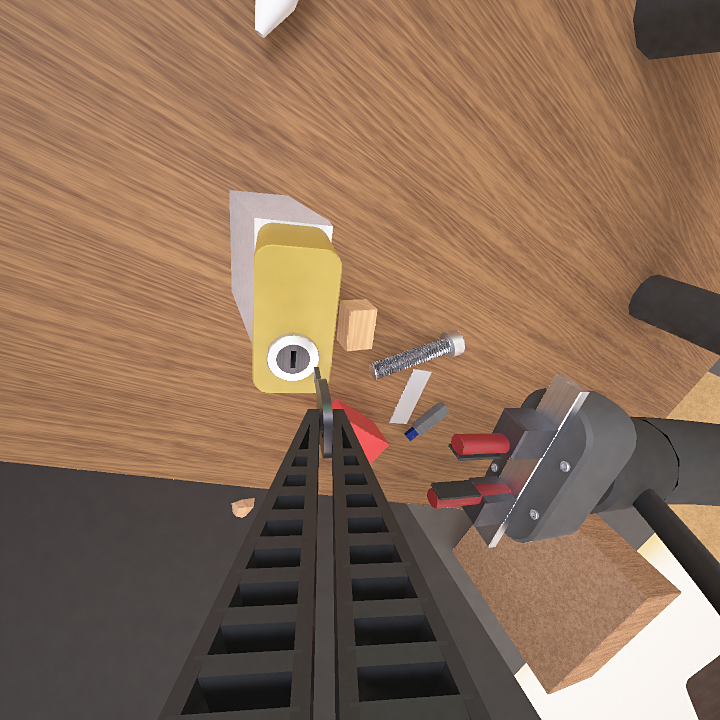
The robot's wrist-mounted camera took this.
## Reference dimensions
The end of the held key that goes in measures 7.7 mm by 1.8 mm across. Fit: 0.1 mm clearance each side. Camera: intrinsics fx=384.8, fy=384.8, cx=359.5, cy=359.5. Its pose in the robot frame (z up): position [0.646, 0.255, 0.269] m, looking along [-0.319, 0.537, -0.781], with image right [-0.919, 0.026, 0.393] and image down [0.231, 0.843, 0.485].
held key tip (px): [315, 371]
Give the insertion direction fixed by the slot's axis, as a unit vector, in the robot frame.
[-0.21, 0.04, -0.98]
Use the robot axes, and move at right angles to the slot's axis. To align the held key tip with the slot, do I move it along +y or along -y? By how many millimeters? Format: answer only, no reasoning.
-y, 2.0 mm
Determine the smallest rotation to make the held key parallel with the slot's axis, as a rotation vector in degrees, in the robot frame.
[0, 0, 0]
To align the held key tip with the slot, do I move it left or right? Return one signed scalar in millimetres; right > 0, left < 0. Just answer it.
-8.2
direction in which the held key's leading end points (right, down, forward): [-0.19, -0.49, 0.85]
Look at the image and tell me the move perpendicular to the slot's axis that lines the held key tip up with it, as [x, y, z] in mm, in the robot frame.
[8.1, -2.0, -1.8]
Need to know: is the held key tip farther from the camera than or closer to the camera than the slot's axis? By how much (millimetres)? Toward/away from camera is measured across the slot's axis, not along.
farther, 2.1 mm
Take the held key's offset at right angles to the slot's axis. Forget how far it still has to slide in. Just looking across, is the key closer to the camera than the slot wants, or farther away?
farther away
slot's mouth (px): [293, 359]
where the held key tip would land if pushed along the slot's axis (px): [314, 361]
